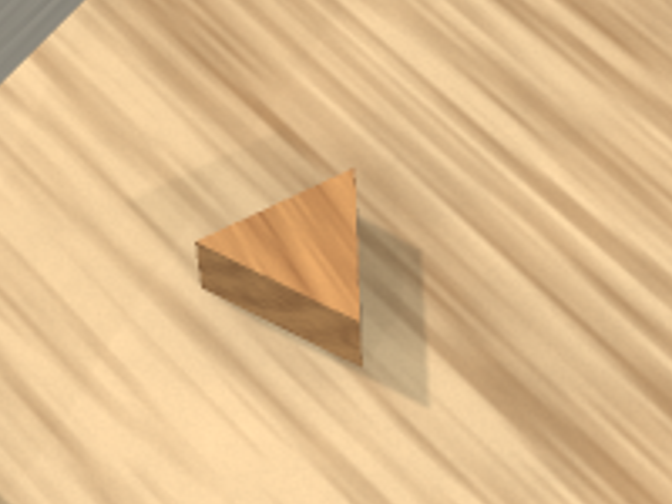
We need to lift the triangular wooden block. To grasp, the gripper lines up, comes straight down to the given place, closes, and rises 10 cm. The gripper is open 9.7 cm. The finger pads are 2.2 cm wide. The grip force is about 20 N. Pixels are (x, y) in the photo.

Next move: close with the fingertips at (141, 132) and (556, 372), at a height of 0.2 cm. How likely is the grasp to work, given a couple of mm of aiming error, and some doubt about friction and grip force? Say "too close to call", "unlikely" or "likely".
too close to call
